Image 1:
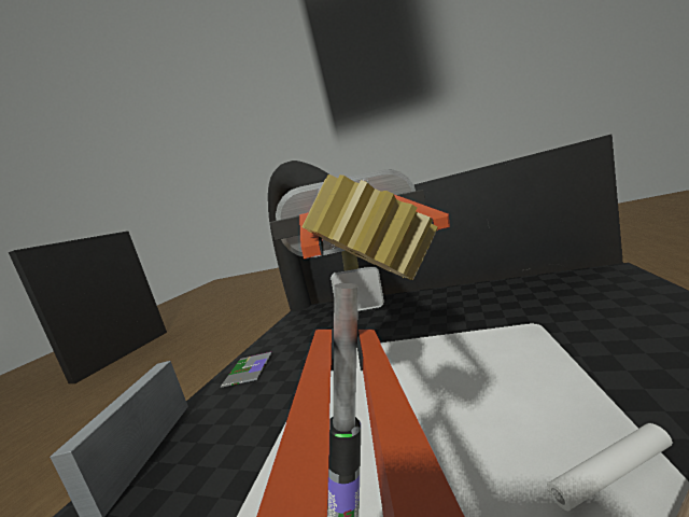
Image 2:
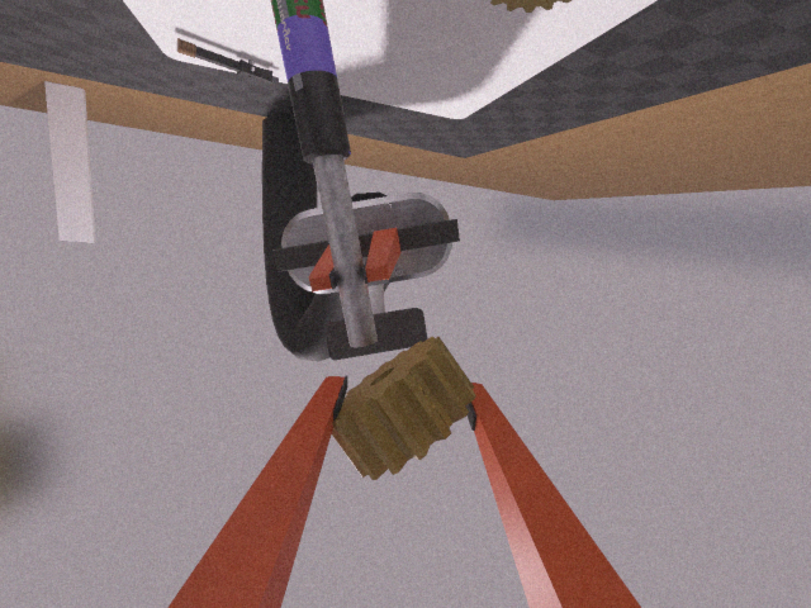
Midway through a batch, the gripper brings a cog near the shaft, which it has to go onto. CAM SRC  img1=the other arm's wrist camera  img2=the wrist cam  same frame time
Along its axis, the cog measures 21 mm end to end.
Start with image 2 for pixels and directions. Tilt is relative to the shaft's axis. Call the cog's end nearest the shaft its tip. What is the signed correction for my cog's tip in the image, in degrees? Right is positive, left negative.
24°
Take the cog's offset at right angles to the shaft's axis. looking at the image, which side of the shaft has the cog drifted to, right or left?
right
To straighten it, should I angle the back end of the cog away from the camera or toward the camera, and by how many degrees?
Away from the camera, 11 degrees
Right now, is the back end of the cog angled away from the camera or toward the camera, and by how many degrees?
Toward the camera, 11 degrees
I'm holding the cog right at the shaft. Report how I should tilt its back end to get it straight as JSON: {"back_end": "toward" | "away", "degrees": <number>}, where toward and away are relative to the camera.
{"back_end": "away", "degrees": 11}
